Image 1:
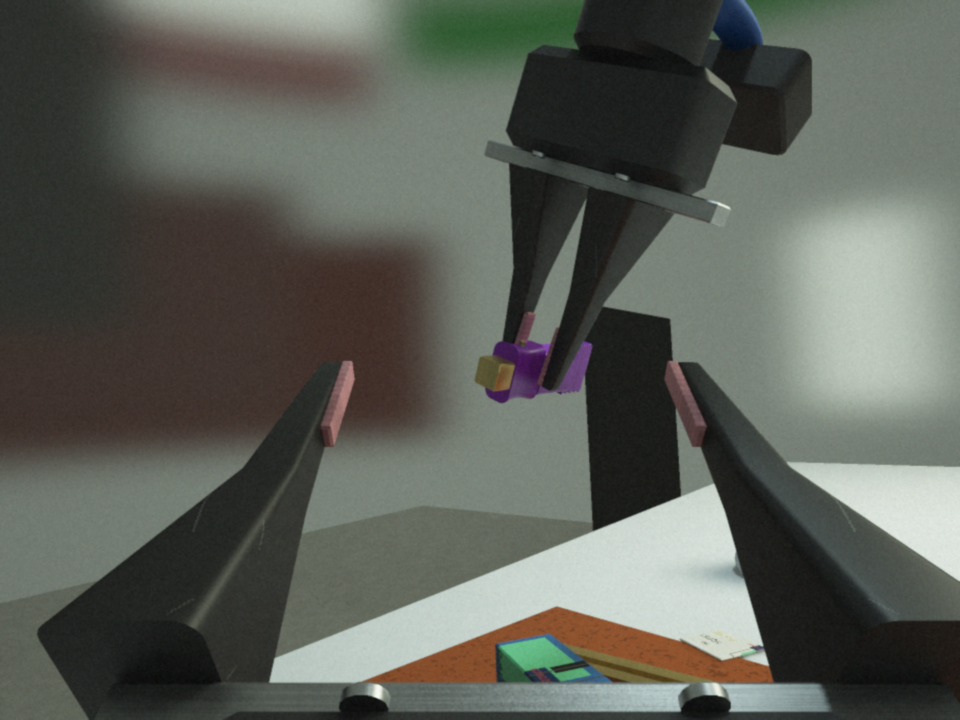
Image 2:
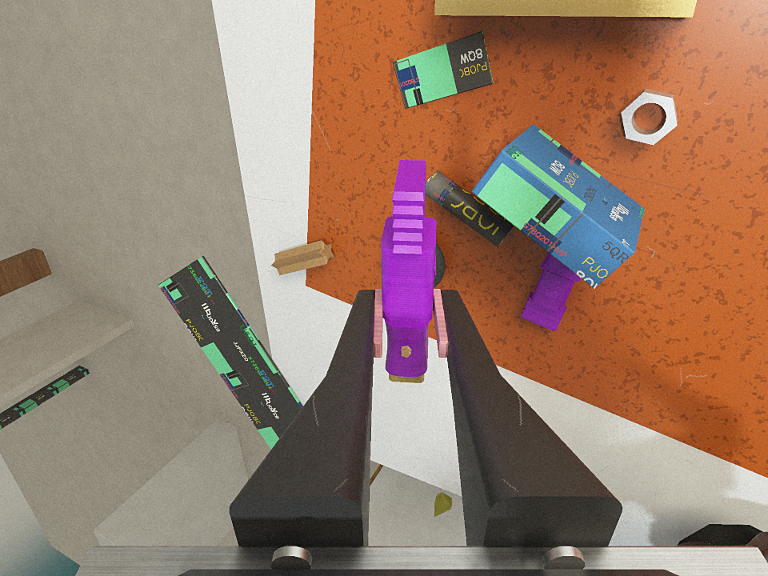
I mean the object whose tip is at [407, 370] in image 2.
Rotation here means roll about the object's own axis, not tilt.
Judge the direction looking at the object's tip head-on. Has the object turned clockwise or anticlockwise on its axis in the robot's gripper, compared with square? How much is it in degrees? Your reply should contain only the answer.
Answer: Anticlockwise, 5 degrees
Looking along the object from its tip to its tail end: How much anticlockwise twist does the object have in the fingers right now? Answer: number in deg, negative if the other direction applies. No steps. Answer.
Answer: 5
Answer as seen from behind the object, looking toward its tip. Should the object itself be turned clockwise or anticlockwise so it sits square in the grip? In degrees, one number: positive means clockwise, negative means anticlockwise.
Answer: -5
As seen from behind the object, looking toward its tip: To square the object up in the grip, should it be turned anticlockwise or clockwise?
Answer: Anticlockwise
